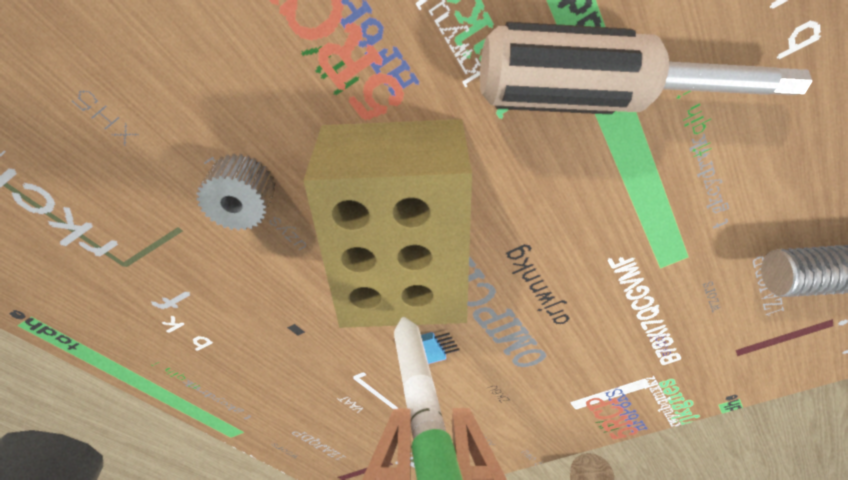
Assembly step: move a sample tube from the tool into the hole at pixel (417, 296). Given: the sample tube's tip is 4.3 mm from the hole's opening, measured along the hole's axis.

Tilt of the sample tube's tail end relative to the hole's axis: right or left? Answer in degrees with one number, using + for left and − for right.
-8
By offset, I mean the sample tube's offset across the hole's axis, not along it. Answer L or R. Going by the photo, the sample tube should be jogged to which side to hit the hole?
R
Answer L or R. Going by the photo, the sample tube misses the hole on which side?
L
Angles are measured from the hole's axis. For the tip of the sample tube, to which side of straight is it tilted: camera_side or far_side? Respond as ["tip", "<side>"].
["tip", "far_side"]
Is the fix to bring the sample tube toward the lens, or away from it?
Toward the lens, 7.5 mm.
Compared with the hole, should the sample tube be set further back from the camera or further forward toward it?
Further forward
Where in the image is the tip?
x=403, y=319
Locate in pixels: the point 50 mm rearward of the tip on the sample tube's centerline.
x=427, y=426
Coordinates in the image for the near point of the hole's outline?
x=417, y=285
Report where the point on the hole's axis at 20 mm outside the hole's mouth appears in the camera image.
x=417, y=341
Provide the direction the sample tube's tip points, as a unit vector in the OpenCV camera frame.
[-0.17, -0.41, 0.90]
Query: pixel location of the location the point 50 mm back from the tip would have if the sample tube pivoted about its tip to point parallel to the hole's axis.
x=401, y=458
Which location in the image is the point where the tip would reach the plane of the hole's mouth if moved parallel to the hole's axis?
x=404, y=310
